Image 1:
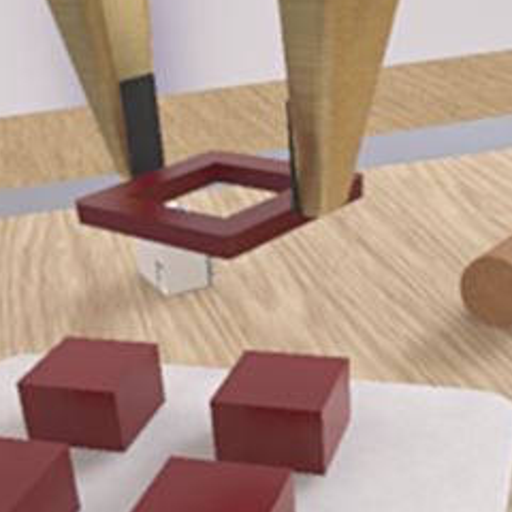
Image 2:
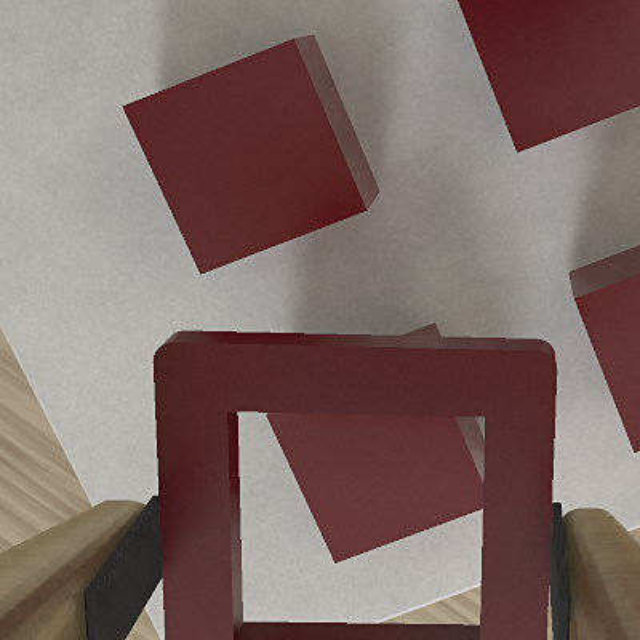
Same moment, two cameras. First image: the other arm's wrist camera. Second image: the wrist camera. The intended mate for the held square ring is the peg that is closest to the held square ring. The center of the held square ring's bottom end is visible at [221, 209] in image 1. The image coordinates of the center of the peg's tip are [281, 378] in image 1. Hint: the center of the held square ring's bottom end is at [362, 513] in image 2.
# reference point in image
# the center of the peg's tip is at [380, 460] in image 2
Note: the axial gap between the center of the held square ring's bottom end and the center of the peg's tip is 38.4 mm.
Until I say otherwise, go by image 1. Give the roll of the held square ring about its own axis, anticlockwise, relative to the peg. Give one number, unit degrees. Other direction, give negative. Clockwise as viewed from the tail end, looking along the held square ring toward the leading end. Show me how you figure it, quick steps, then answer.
Across its leading end, its midline runs from [149, 195] to [304, 226]
Matched to the peg, that would run from [126, 207] to [323, 213]
So it's rolled about 23° clockwise
Final answer: -23
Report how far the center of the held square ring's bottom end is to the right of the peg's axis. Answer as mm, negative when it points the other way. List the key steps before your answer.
Leading end at [221, 209], peg at [281, 378]
Gap along the axis ≈ 38.4 mm
Pushed straight on, it lands at [238, 396]
Its miss has a component of 43.6 px to the left
Scale that way ≈ 4.95 px/mm
Offset = 43.6 / 4.95 = 8.8 mm
Final answer: -8.8
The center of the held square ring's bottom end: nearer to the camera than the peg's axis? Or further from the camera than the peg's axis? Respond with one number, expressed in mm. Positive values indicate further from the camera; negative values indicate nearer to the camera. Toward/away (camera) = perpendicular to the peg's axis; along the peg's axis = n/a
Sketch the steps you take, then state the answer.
Image 1: leading end at [221, 209], peg at [281, 378]
Image 2: leading end at [362, 513], peg at [380, 460]
Let g be the gap along the axis, d the offset away from image 1's camera, and s the offset to the right in image 1
s ≈ -8.8 mm
In image 1 it looks 31.0 mm out along the axis: 0.88 g + 0.47 d + 0.01 s = 31.0
In image 2 it looks -0.3 mm across the axis (right is positive): 0.84 d - 0.55 s = -0.3
Solving: g = 38.6 mm, d = -6.1 mm
Final answer: -6.1
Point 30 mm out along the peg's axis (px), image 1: [271, 238]
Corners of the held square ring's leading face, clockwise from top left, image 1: [74, 223], [215, 169], [368, 196], [229, 262]
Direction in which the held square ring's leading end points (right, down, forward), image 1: [0.07, 0.87, 0.49]
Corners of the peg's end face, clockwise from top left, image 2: [265, 414], [428, 353], [492, 505], [335, 563]
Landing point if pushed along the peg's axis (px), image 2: [398, 386]
